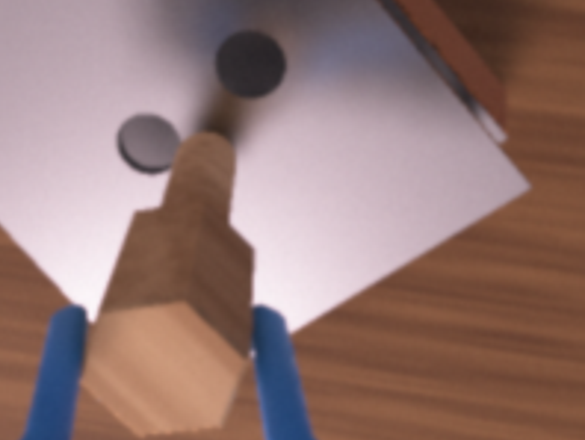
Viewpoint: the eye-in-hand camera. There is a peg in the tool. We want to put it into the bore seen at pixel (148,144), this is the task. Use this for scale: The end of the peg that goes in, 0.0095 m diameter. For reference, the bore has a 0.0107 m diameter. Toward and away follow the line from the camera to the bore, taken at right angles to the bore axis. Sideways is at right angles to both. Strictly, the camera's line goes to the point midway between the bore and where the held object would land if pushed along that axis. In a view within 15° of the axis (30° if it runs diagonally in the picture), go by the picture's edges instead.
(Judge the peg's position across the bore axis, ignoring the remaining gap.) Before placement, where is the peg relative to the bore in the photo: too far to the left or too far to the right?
It's too far to the right.
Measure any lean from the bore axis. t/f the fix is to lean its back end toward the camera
false
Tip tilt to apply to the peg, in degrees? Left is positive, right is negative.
-4°
